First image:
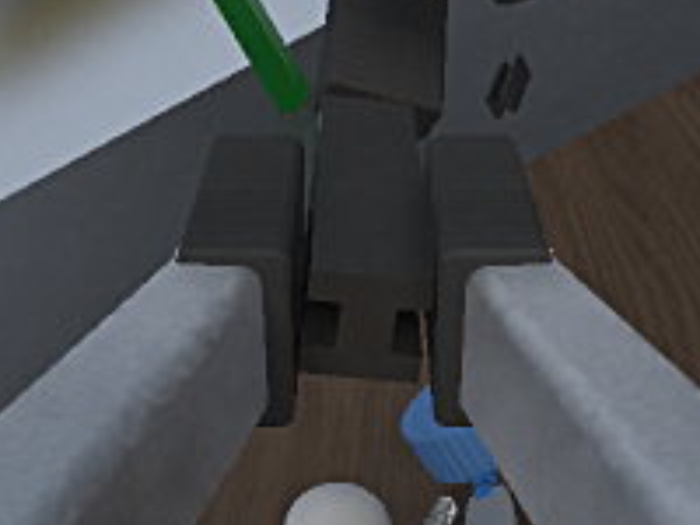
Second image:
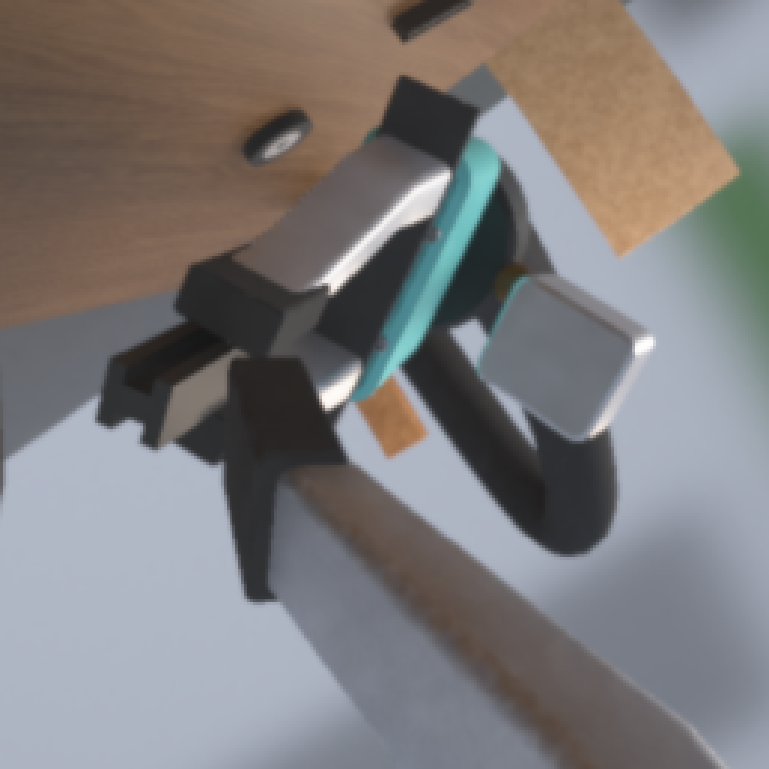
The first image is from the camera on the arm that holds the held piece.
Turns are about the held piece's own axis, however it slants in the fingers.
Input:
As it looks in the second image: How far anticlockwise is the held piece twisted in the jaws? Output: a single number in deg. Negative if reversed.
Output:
+8
